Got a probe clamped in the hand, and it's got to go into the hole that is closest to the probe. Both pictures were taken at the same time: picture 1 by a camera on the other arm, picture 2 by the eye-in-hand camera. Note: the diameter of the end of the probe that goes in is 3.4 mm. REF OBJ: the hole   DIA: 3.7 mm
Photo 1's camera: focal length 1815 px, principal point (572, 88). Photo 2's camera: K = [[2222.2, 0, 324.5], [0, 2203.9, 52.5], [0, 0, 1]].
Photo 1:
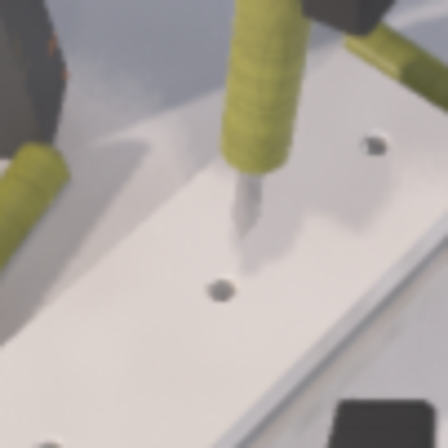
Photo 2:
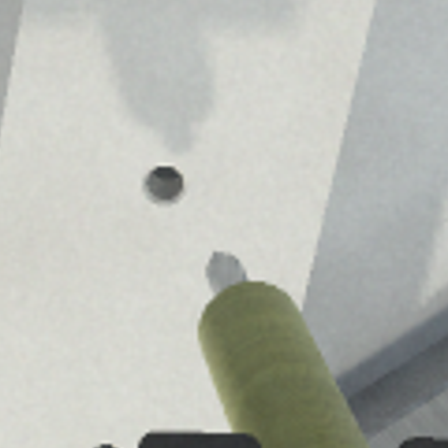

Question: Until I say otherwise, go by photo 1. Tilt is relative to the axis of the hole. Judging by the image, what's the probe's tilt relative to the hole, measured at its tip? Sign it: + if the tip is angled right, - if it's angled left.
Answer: -12°
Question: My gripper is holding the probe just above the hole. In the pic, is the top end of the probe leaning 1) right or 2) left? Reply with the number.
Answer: 1
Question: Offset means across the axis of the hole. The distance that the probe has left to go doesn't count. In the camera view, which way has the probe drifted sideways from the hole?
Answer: To the right
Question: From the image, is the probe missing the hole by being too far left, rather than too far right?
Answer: No
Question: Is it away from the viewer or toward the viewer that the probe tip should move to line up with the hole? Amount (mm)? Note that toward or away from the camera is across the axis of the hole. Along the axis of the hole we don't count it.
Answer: away, 4.1 mm
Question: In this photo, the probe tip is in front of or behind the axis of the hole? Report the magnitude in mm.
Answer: in front, 4.1 mm
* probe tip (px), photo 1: (242, 238)
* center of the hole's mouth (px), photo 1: (222, 288)
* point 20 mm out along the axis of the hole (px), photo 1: (201, 205)
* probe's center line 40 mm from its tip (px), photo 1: (269, 44)
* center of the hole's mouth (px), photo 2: (164, 184)
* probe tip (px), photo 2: (216, 253)
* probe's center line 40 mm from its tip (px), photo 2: (290, 421)
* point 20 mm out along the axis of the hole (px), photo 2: (150, 269)
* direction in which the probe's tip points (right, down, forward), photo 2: [-0.19, -0.23, 0.95]
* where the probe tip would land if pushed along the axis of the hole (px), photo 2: (223, 185)
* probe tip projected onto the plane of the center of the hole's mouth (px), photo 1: (257, 304)
